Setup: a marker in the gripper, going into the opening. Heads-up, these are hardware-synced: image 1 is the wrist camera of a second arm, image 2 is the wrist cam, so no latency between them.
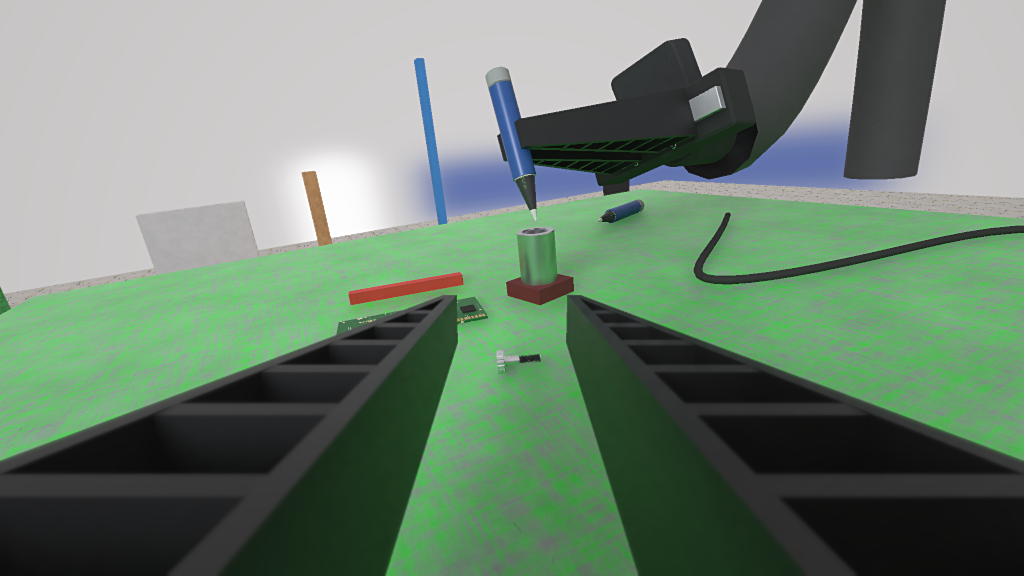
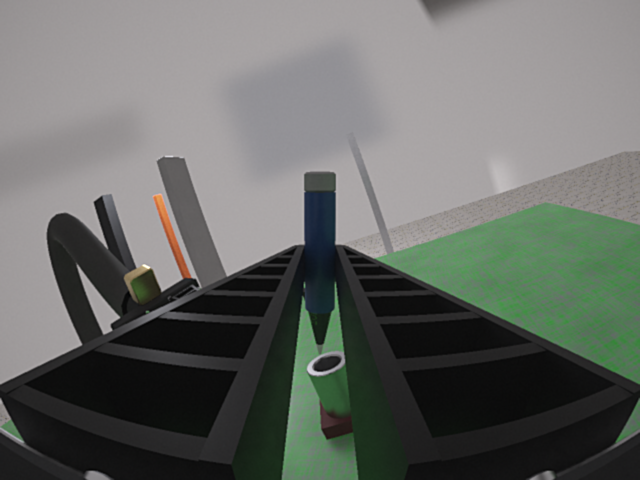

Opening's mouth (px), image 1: (535, 230)
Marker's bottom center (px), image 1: (536, 220)
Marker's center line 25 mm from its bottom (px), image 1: (525, 179)
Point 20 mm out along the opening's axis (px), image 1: (532, 196)
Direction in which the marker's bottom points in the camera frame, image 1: [0.26, 0.97, 0.01]
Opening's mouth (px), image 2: (326, 362)
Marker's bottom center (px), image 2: (319, 353)
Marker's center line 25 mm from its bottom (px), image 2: (319, 309)
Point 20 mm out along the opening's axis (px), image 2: (313, 330)
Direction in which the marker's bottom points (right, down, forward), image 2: [0.00, 0.98, 0.19]
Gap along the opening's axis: 6 mm
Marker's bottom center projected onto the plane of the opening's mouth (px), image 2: (324, 363)
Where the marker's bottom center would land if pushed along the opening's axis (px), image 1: (536, 231)
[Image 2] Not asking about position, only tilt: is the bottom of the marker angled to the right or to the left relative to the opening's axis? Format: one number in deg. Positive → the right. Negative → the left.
-19
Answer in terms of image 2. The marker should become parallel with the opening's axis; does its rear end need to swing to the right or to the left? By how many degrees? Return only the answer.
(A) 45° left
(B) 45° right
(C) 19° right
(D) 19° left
D
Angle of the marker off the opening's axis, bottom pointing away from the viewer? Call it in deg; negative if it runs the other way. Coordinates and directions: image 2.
+7
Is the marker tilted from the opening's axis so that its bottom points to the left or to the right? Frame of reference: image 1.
Right
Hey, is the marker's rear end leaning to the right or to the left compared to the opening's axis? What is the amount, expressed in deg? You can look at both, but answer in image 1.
10° left
